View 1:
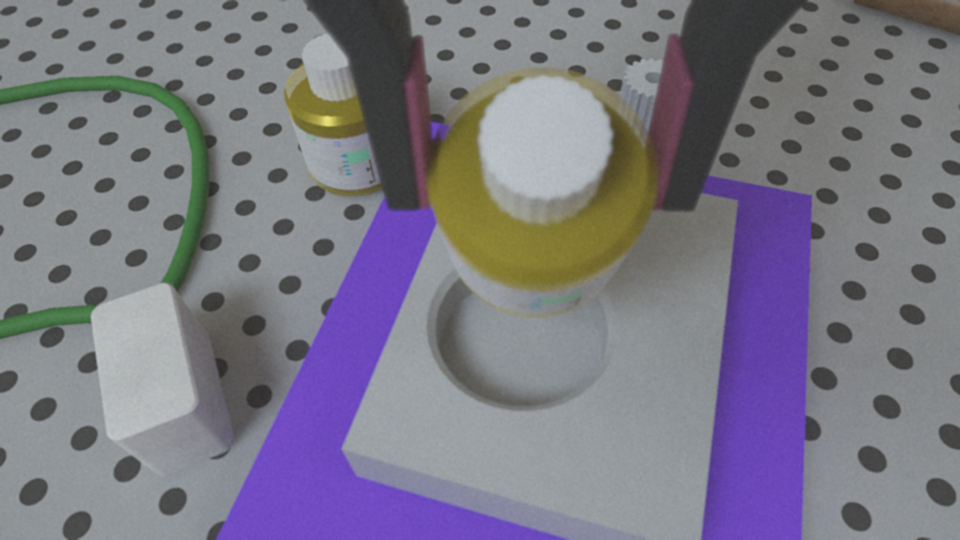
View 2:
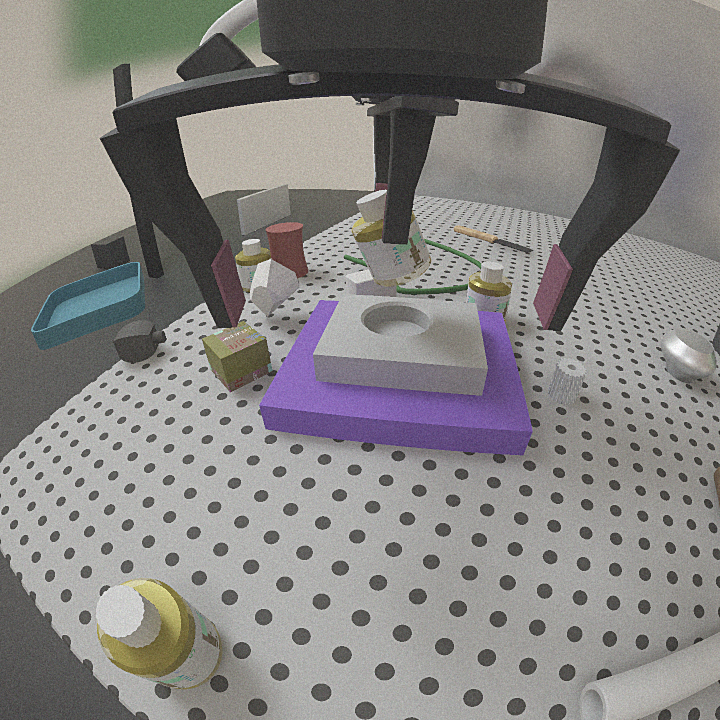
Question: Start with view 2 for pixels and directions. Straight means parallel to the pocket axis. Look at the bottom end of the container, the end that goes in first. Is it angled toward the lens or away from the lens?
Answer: away
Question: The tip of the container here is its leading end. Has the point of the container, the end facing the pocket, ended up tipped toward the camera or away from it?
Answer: Away from it
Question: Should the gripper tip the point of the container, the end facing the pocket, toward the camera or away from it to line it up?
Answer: Toward the camera
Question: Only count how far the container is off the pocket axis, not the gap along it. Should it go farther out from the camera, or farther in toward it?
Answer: Farther out from the camera, 1.5 mm.
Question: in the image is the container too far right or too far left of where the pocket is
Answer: too far right
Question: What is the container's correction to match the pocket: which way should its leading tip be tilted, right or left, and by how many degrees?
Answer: Left, 22 degrees
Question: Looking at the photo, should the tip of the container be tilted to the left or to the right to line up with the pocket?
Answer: To the left.
